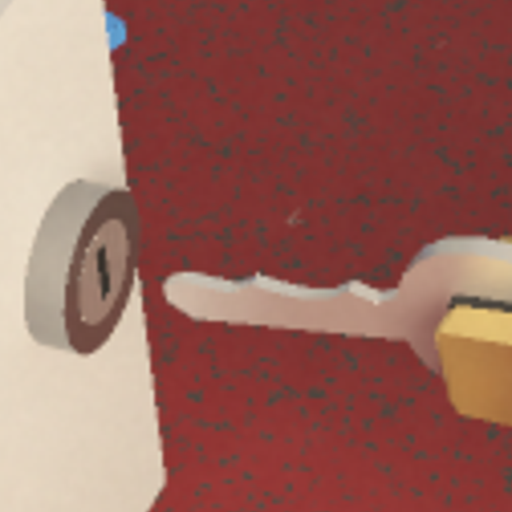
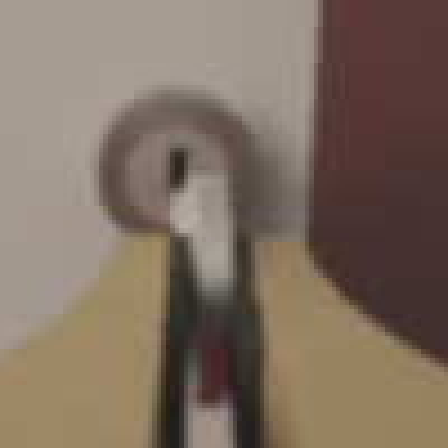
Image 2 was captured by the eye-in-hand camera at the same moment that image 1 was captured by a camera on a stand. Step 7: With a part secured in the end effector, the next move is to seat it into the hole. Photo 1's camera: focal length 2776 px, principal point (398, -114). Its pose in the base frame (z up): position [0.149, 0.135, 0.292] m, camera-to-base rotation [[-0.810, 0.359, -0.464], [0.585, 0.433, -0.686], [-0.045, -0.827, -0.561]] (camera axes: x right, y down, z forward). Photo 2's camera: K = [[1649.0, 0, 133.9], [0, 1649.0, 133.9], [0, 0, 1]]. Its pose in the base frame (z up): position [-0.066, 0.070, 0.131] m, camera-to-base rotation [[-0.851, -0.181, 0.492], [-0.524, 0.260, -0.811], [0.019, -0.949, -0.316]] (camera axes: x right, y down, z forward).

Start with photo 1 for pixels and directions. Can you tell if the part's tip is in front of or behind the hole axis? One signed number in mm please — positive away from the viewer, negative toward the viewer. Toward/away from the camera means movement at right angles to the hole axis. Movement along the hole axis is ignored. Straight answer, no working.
0.1

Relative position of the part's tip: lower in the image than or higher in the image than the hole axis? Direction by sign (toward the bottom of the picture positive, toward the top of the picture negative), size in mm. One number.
0.1

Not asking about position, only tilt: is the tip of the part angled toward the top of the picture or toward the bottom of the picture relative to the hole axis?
down

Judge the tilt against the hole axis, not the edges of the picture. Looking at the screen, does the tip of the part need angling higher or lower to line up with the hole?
Higher

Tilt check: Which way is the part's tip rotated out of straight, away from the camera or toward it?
The tip is rotated 7° away from the camera.

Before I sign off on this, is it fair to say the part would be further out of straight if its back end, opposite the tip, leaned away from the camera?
No

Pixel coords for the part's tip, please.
(168, 288)

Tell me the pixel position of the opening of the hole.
(103, 271)

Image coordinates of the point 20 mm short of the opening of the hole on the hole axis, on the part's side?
(248, 306)

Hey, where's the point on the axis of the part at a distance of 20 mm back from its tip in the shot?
(312, 302)

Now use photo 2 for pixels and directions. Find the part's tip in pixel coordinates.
(181, 203)

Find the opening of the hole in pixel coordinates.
(177, 177)

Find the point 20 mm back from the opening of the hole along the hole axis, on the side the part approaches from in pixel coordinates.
(186, 234)

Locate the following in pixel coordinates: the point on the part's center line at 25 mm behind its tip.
(194, 248)

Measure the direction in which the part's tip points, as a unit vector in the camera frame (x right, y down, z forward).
[-0.03, -0.15, 0.99]

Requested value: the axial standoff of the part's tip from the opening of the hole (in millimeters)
9.1

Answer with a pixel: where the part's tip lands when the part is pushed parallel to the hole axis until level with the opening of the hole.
(177, 178)

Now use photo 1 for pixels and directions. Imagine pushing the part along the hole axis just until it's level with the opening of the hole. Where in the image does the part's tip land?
(103, 272)

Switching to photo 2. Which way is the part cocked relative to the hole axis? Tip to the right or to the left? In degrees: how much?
2 degrees left

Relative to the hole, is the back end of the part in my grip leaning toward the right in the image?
Yes
